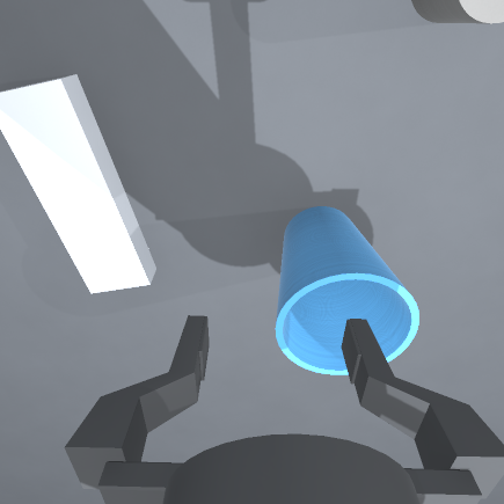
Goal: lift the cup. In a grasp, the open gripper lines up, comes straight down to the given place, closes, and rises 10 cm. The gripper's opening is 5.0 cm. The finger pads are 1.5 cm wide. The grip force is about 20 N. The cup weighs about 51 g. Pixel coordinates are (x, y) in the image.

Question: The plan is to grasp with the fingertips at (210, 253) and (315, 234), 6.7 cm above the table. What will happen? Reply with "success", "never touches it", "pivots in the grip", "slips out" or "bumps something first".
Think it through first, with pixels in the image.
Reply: Way in: clear.
Between the pads: nothing. They close 0.6 cm to the side of it.
Answer: never touches it
